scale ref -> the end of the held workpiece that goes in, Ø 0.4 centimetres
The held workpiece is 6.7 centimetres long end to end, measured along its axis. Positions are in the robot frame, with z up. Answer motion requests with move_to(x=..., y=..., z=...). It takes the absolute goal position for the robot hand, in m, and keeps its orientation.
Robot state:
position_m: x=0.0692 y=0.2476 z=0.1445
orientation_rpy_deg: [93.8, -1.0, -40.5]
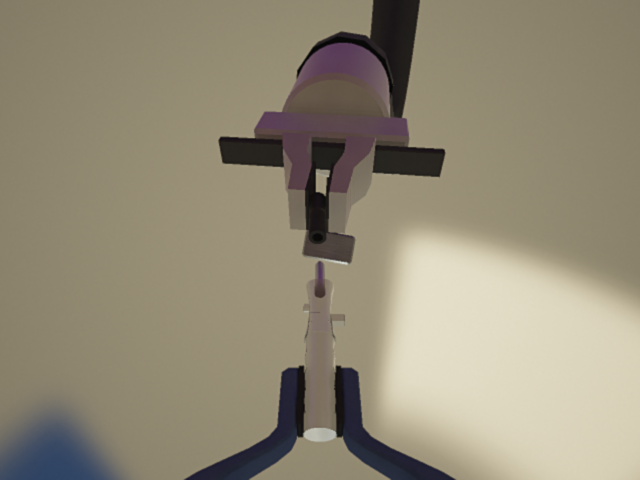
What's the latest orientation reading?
[93.8, -1.0, -40.5]
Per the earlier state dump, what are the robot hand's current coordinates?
x=0.0692 y=0.2476 z=0.1445
